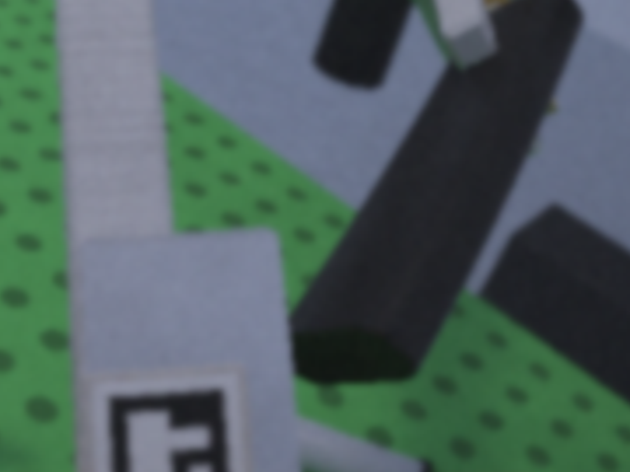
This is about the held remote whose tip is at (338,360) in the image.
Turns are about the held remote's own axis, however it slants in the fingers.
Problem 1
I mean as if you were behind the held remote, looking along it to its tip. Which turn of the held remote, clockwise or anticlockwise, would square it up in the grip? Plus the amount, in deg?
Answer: 13° anticlockwise

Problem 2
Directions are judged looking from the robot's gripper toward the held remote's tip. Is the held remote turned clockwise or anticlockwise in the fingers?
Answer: clockwise

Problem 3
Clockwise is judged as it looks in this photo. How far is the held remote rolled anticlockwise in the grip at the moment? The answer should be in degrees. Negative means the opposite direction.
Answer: 13

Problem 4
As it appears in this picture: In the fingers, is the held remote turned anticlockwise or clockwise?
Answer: anticlockwise
